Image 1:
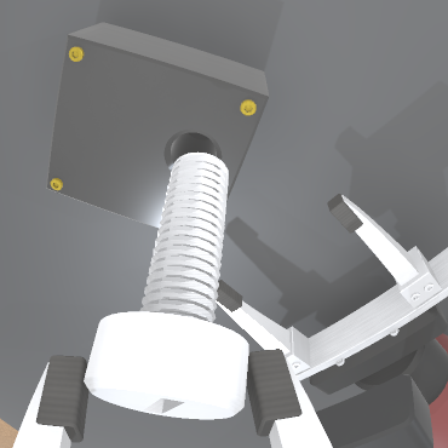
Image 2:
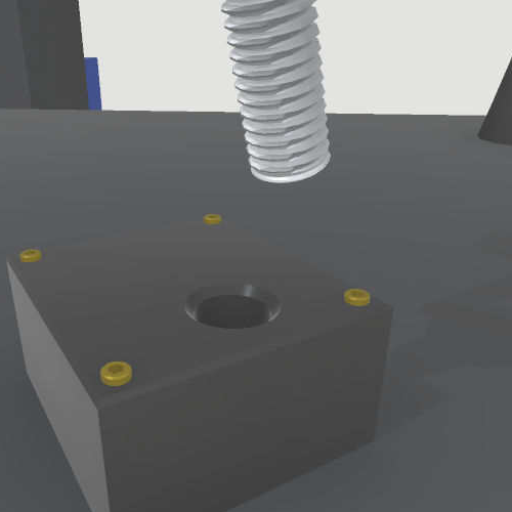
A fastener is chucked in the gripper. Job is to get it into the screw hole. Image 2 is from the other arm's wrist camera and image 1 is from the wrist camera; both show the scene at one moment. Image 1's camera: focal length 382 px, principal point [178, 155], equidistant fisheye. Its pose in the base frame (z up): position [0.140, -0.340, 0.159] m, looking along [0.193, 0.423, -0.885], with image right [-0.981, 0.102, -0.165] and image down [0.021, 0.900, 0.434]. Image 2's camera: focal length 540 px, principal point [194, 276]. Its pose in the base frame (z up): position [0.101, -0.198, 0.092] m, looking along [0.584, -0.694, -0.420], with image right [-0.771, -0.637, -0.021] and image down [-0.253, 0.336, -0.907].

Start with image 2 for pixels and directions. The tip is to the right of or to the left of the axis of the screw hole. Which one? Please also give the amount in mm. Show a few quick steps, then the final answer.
Tip at [289, 164], screw hole at [232, 304]
Gap along the axis ≈ 29.5 mm
Pushed straight in, it lands at [282, 297]
Its miss has a component of 50.0 px right
Scale that way ≈ 4.62 px/mm
Offset = 50.0 / 4.62 = 10.8 mm
=> 10.8 mm right
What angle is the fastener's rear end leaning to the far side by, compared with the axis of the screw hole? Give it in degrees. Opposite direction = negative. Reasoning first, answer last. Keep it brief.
If it were straight, the fastener would be seen about 77° from end-on
It's seen about 63° from end-on
Its rear end leans 77 - 63 = 14° to the near side, so its tip points to the far side
=> -14
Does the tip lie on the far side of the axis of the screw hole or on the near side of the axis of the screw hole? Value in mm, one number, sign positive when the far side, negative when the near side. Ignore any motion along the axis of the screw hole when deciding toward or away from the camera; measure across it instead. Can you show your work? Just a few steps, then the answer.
Image 2: tip at [289, 164], screw hole at [232, 304]
Image 1: tip at [200, 171], screw hole at [192, 156]
Let g be the gap along the axis, d the offset away from image 2's camera, and s the offset to the right in image 2
s ≈ 10.8 mm
In image 2 it looks 27.8 mm out along the axis: 0.88 g + 0.47 d - 0.02 s = 27.8
In image 1 it looks 3.2 mm across the axis (right is positive): -0.79 d + 0.61 s = 3.2
Solving: g = 29.5 mm, d = 4.3 mm
=> 4.3
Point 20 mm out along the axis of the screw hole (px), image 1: [184, 184]
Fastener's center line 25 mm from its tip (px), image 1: [188, 248]
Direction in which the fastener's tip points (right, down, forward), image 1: [0.15, -0.68, 0.72]
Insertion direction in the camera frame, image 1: [0.16, -0.43, 0.89]
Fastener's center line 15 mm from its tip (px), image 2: [279, 90]
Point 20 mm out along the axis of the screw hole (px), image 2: [233, 215]
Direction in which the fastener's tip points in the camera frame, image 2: [0.22, 0.77, 0.59]
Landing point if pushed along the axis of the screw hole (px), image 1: [210, 131]
